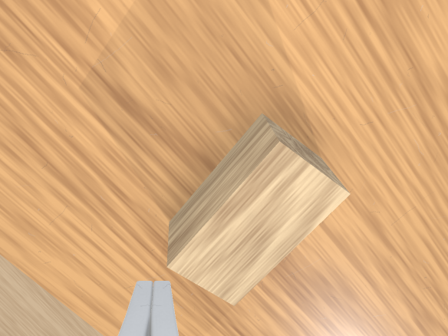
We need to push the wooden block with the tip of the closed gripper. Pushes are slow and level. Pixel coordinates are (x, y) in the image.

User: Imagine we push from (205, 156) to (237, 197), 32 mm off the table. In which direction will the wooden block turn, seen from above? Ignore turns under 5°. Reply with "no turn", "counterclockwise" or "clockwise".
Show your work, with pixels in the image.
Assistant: In the image, it goes mostly down.
The center of mass is at (248, 209).
The push's line passes through the center of mass.
Pushing down, through the center of mass, slides it with almost no turn.
Answer: no turn
